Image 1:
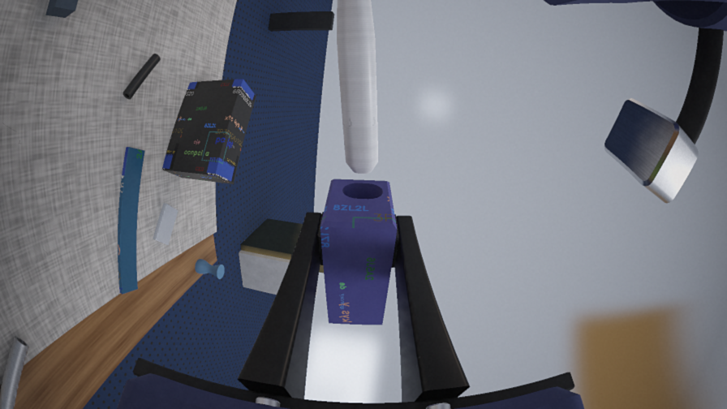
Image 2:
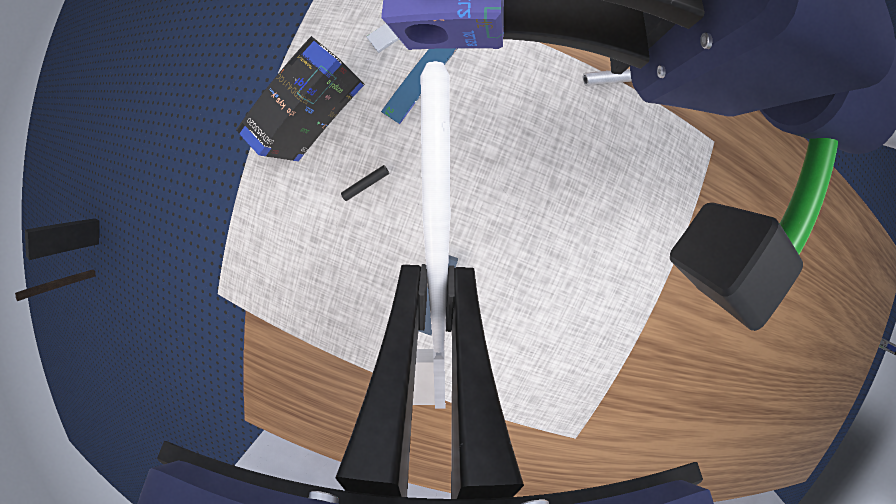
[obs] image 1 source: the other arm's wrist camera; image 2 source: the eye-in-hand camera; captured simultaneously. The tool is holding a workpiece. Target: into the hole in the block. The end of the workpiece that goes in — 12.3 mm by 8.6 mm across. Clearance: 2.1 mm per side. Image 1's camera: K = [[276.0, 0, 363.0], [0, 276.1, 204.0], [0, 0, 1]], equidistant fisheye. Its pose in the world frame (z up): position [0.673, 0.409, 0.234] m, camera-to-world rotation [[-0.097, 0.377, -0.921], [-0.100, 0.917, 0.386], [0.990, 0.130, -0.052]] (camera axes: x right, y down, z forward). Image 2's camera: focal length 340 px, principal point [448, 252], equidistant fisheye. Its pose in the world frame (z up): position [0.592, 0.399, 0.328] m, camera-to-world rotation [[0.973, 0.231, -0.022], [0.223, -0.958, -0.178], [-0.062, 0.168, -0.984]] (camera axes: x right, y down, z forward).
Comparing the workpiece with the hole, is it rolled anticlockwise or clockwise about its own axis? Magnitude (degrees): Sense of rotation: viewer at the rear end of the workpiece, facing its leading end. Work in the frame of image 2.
clockwise, 11 deg
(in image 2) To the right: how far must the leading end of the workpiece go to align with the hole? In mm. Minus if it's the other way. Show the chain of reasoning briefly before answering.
Leading end at [435, 64], hole at [426, 34]
Gap along the axis ≈ 10.6 mm
Pushed straight in, it lands at [437, 34]
Its miss has a component of 10.1 px to the right
Scale that way ≈ 3.19 px/mm
Offset = 10.1 / 3.19 = 3.2 mm
So: -3.2
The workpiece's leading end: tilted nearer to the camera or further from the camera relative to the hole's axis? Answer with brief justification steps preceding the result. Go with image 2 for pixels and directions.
If it were straight, the workpiece would be seen about 71° from end-on
It's seen about 75° from end-on
Its rear end leans 75 - 71 = 4° further from the camera, so its leading end points nearer to the camera
So: nearer
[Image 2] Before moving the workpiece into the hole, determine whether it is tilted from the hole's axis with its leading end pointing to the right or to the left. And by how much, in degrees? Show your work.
Leading end at [435, 64]
50 mm back along its center line: [436, 221]
If it were straight, that would be at [427, 223]
The difference has a component of 9.8 px to the right
At about 3.19 px/mm, that's 9.8 / 3.19 = 3.1 mm
Its rear end leans asin(3.1 / 50) = 4° that way, so its leading end points to the left
So: left, 4 deg
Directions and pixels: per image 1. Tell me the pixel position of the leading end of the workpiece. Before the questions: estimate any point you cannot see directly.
[362, 170]
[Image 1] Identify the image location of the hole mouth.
[362, 190]
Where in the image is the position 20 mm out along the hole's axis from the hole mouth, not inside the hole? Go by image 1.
[364, 144]
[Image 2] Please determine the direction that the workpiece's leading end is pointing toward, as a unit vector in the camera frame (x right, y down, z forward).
[-0.01, -0.96, -0.28]
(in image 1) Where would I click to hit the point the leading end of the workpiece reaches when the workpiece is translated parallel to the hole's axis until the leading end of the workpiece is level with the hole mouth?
[361, 194]
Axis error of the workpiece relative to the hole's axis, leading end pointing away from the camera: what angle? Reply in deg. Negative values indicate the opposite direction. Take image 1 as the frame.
3
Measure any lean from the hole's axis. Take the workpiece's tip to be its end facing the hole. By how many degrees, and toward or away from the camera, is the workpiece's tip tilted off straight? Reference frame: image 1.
3 degrees, away from the camera.
